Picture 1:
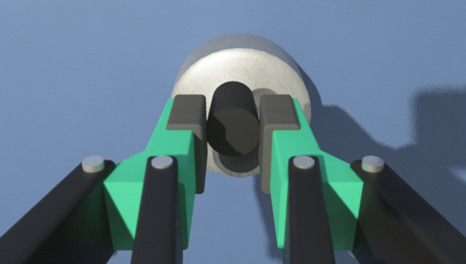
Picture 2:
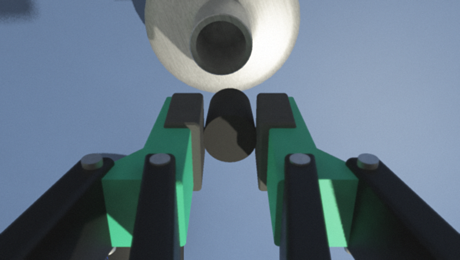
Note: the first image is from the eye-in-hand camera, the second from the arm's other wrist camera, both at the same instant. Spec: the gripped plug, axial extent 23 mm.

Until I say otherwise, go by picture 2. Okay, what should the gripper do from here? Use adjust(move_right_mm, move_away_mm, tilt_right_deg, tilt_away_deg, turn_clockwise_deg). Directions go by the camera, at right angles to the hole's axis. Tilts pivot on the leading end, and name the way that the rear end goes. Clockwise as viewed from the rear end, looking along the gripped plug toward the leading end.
adjust(-3.5, -21.5, 0, 0, 0)
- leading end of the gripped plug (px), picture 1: [233, 100]
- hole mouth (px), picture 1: [241, 153]
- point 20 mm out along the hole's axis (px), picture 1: [241, 185]
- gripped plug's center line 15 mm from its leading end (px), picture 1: [233, 120]
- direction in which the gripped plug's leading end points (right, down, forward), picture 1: [0.00, -0.47, 0.88]
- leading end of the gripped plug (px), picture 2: [229, 107]
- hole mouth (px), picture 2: [221, 45]
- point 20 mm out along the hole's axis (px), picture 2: [219, 66]
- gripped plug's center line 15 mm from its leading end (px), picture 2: [229, 127]
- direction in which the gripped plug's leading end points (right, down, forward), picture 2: [0.00, -0.47, 0.88]
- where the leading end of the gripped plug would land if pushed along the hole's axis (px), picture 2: [229, 105]
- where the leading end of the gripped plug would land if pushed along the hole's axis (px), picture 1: [233, 99]
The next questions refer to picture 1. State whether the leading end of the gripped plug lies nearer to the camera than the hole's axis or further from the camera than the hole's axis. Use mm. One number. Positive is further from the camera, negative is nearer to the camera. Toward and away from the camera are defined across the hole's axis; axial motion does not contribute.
-22
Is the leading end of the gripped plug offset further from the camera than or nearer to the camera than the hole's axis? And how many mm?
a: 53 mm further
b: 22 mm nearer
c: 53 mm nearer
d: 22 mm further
b
